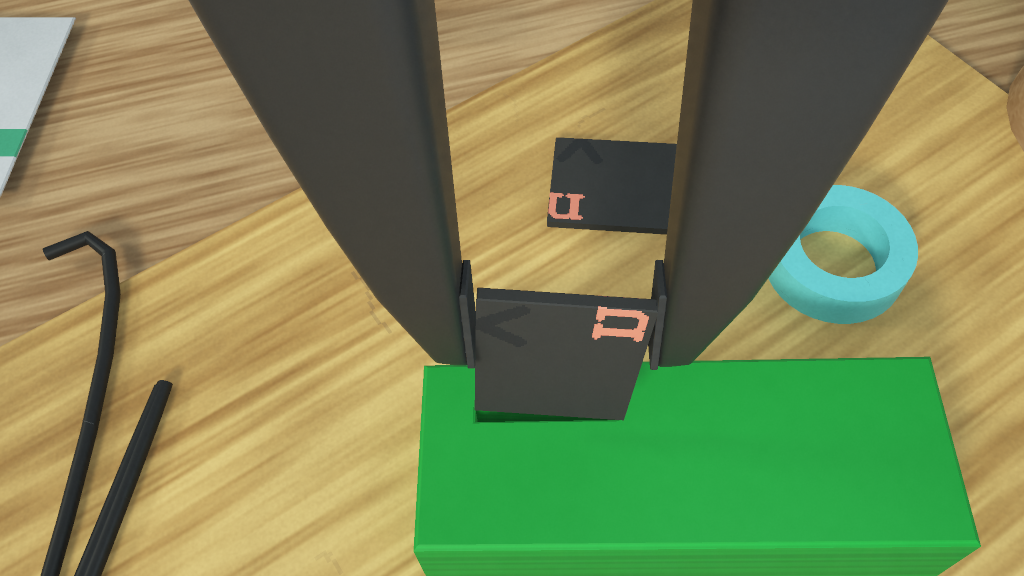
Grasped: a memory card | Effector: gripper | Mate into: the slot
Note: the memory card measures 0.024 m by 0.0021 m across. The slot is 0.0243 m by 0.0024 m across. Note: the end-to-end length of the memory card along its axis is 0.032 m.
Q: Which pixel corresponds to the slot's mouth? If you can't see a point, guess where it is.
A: (546, 413)

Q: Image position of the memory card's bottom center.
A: (549, 409)

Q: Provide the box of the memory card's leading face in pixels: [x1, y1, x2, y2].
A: [474, 399, 623, 420]

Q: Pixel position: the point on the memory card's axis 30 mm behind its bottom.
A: (566, 307)

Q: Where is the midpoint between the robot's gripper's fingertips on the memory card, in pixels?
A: (562, 351)

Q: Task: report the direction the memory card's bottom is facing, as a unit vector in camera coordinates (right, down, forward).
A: [-0.03, 0.57, 0.82]

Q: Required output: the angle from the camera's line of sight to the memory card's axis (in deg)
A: 27°

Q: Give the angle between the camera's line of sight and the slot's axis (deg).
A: 23°

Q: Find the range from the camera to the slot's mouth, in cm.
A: 15.4 cm

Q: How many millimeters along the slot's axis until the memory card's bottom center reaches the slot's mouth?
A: 7.4 mm

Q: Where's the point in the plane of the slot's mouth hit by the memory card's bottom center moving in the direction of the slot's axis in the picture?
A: (549, 427)

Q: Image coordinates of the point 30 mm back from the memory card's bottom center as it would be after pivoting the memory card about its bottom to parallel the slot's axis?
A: (548, 319)

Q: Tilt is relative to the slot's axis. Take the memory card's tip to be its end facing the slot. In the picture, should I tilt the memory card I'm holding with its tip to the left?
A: No

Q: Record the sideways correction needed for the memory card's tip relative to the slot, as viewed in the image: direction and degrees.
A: Right, 5°

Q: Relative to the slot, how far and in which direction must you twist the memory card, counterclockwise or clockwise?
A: Twist it 3° counterclockwise.

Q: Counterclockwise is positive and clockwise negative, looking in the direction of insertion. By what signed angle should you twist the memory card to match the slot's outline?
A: +3°

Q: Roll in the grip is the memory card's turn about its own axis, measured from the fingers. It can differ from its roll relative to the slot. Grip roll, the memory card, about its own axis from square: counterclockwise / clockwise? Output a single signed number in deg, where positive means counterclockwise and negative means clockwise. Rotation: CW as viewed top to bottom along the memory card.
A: -1

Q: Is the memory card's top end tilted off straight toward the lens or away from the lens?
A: Away from the lens, 4 degrees.

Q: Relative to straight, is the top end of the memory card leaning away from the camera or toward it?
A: It leans 4 degrees away from the camera.

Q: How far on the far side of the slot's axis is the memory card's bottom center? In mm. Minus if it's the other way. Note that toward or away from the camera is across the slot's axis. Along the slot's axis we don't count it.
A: -2.5

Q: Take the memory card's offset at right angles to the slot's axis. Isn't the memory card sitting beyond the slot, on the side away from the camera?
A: No

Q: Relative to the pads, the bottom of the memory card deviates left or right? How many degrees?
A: Left, 5°

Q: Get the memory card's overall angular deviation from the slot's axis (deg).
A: 6°
